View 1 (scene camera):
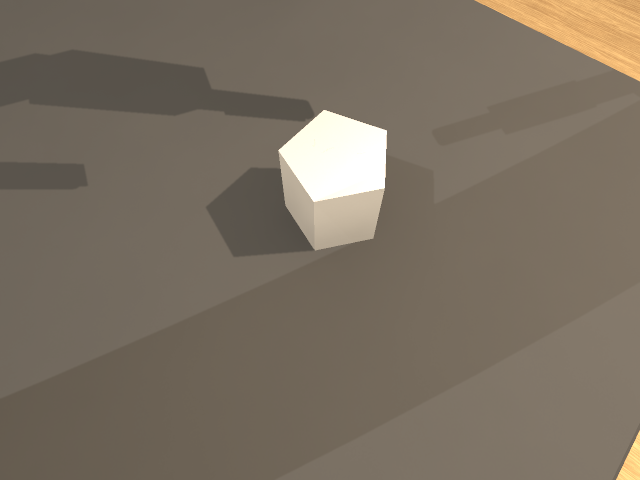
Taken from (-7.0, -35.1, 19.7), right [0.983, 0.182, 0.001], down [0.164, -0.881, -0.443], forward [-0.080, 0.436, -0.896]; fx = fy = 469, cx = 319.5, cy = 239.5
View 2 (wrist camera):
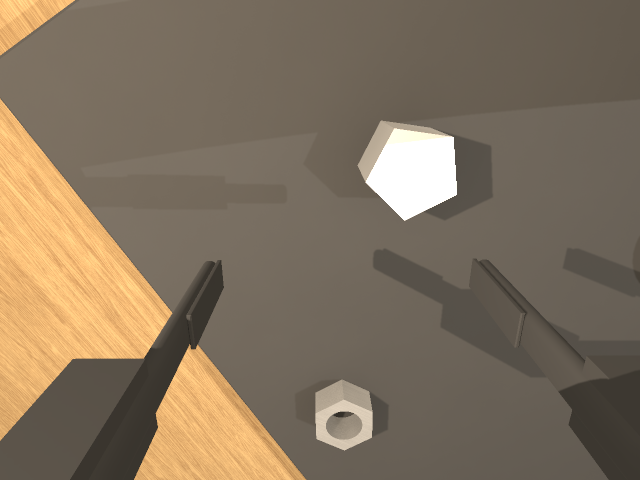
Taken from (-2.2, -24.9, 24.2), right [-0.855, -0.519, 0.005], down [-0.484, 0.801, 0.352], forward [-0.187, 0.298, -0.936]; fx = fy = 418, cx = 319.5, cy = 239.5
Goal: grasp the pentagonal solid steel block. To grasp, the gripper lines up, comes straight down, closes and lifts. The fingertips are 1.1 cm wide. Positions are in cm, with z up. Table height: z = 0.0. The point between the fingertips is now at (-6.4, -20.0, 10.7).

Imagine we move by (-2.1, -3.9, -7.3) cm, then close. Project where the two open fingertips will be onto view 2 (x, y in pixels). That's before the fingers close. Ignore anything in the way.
(326, 170) and (502, 169)

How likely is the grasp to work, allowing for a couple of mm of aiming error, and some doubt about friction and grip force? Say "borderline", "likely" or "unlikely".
likely

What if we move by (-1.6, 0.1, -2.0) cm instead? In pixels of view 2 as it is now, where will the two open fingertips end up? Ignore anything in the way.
(268, 272) and (484, 271)

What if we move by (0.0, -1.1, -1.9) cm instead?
(246, 230) and (472, 229)
